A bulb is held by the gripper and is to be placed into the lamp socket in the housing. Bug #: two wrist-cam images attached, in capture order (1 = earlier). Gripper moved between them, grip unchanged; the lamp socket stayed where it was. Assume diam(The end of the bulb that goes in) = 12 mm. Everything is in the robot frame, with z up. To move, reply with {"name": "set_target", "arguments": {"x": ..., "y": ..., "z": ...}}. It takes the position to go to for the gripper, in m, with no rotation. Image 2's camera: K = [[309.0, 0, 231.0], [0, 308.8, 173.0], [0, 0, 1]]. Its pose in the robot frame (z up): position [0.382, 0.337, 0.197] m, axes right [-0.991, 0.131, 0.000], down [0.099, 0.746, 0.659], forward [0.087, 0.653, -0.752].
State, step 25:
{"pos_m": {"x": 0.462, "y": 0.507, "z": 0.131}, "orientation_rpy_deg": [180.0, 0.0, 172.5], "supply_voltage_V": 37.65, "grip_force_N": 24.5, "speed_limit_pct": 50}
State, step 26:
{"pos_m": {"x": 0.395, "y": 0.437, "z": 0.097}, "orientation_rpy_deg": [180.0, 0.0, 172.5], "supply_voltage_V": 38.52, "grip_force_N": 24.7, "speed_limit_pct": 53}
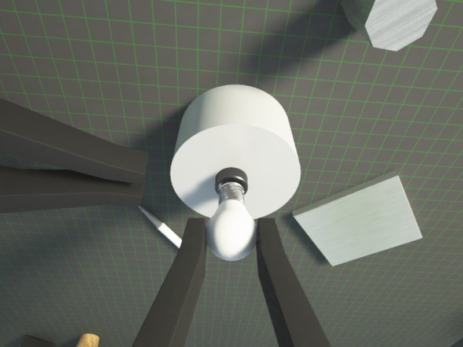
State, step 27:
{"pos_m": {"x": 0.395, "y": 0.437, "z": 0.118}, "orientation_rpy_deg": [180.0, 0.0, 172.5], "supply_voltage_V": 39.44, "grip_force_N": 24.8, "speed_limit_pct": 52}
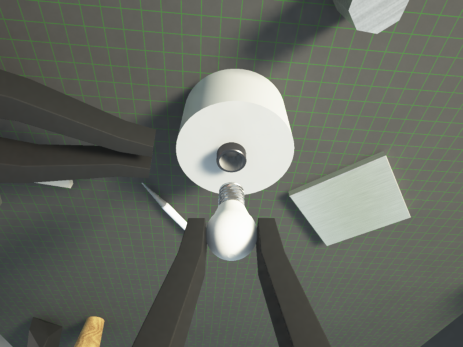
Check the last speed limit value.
52%
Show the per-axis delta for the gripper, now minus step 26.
{"x": 0.000, "y": 0.000, "z": 0.021}
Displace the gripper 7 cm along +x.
{"name": "set_target", "arguments": {"x": 0.465, "y": 0.437, "z": 0.118}}
